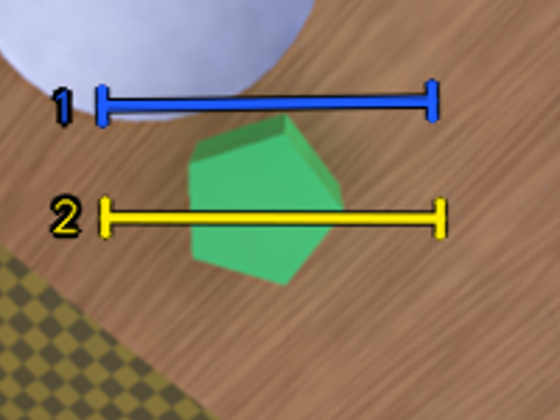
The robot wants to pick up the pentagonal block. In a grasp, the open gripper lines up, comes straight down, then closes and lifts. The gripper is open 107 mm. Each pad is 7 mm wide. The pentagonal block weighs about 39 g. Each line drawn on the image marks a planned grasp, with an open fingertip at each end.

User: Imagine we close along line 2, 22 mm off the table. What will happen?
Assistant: It's held firmly, and lifts cleanly.
